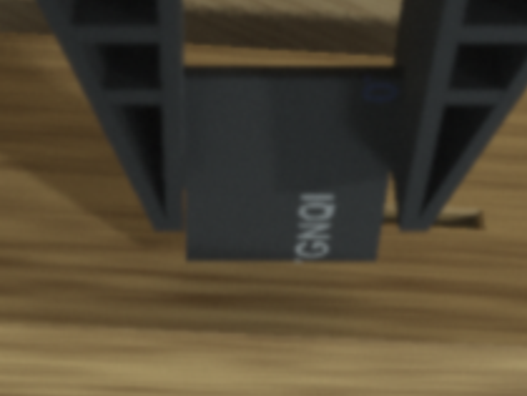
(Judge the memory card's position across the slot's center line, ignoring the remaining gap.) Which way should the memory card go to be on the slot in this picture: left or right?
right
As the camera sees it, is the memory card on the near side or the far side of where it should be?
the near side
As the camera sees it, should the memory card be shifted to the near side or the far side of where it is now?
the far side
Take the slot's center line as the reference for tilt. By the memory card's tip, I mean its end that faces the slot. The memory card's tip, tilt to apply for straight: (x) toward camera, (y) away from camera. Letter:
y
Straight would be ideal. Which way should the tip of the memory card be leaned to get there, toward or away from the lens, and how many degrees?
Away from the lens, 3°
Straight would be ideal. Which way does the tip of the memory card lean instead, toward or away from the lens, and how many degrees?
Toward the lens, 3°
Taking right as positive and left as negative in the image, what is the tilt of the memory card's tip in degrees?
7°
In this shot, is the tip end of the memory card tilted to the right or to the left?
It's tilted to the right.
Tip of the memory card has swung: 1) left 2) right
2
